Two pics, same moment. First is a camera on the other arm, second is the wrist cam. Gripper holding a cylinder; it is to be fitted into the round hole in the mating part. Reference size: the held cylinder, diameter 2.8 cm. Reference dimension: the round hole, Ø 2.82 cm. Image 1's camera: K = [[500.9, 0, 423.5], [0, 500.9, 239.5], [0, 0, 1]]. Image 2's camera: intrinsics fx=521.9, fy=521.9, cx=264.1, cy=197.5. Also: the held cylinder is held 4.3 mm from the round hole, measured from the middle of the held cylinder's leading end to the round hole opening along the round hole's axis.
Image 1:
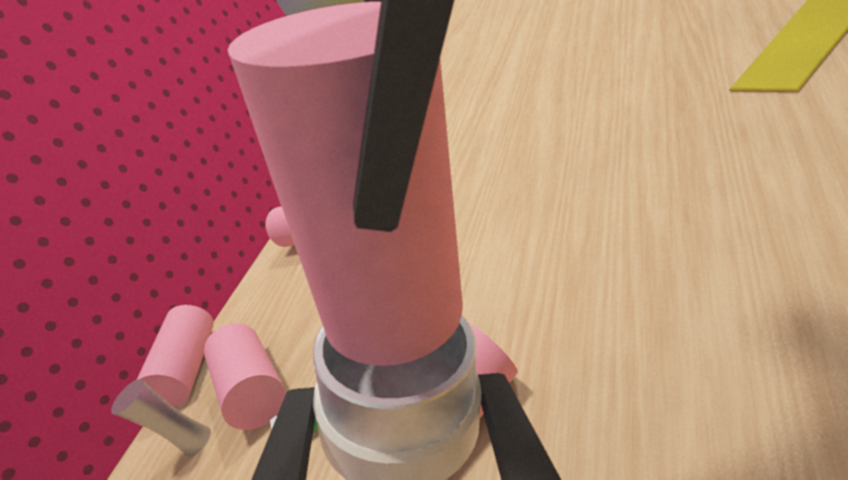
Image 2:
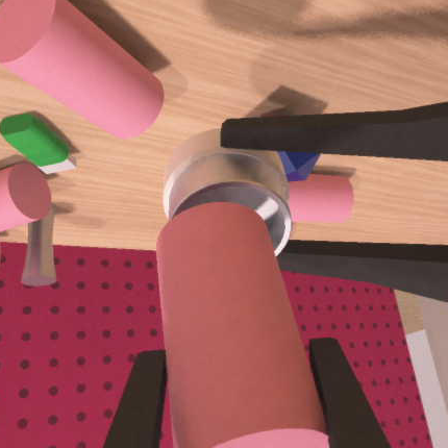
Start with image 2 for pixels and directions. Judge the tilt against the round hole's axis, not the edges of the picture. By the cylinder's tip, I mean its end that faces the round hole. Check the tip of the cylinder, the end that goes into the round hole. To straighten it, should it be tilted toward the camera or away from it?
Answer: Away from it
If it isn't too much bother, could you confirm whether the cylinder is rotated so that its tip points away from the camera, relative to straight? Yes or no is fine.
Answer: No
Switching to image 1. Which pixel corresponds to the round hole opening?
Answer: [394, 341]
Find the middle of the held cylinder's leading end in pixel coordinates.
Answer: [393, 308]
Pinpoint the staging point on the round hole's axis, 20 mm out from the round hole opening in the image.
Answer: [390, 256]
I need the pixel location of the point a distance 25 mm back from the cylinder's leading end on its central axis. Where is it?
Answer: [370, 204]
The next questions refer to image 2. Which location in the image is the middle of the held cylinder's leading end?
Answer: [213, 243]
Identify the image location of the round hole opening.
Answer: [231, 231]
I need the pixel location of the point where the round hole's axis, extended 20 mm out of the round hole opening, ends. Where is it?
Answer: [238, 288]
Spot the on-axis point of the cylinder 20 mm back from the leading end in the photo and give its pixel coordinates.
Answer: [226, 309]
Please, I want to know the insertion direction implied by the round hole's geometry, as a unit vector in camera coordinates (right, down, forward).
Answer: [-0.13, -0.59, 0.79]
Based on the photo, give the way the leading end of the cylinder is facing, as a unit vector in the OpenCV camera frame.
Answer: [-0.21, -0.67, 0.71]
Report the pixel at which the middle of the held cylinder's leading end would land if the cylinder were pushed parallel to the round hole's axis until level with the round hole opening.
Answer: [212, 232]
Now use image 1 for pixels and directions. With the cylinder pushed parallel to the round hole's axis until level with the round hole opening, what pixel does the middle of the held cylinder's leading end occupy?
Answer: [393, 324]
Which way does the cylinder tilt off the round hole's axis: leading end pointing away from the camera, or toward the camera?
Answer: away
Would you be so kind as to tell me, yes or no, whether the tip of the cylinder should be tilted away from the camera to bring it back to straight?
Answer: No
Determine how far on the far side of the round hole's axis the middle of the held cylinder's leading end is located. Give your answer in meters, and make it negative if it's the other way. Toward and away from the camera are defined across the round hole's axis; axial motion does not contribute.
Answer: +0.0048
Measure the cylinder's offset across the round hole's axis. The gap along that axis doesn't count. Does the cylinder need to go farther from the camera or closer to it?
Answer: Closer to the camera, by 4.8 mm.
